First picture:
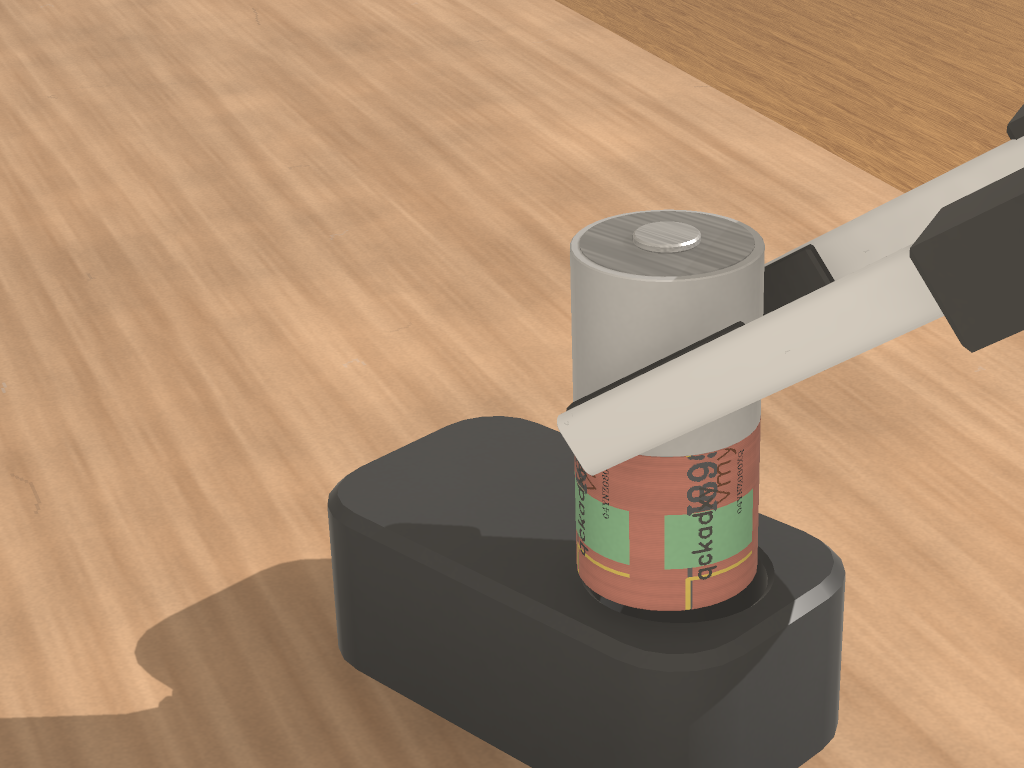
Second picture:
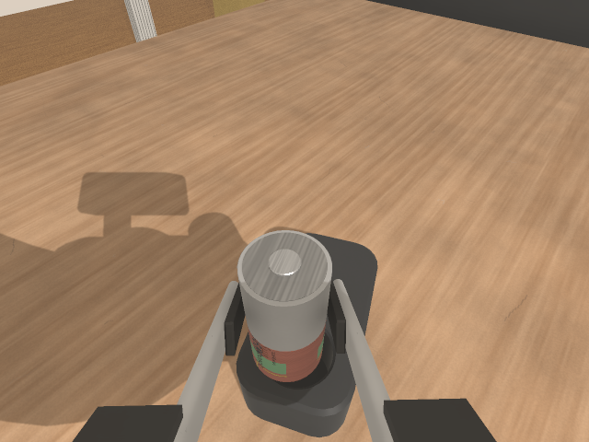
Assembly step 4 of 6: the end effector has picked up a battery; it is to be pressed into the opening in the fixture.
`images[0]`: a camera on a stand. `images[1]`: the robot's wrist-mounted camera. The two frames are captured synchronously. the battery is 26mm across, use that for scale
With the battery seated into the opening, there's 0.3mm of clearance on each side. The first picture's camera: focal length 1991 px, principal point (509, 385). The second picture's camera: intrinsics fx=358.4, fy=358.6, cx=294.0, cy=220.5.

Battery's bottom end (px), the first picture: (666, 565)
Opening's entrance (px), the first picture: (676, 570)
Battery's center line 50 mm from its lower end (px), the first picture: (666, 241)
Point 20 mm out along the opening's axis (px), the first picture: (677, 449)
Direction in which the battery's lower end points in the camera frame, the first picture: [0.03, 0.90, 0.43]
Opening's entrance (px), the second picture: (298, 350)
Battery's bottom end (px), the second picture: (287, 346)
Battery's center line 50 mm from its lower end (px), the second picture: (284, 263)
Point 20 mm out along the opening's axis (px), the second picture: (298, 324)
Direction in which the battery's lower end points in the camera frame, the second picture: [0.00, 0.70, 0.71]
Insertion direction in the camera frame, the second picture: [0.00, 0.70, 0.72]
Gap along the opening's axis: 3.1 mm
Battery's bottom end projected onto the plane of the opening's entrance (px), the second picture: (287, 350)
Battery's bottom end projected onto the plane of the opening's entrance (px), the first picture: (666, 583)

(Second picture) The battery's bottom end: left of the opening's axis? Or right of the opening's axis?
Left

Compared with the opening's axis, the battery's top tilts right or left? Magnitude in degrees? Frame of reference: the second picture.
0°
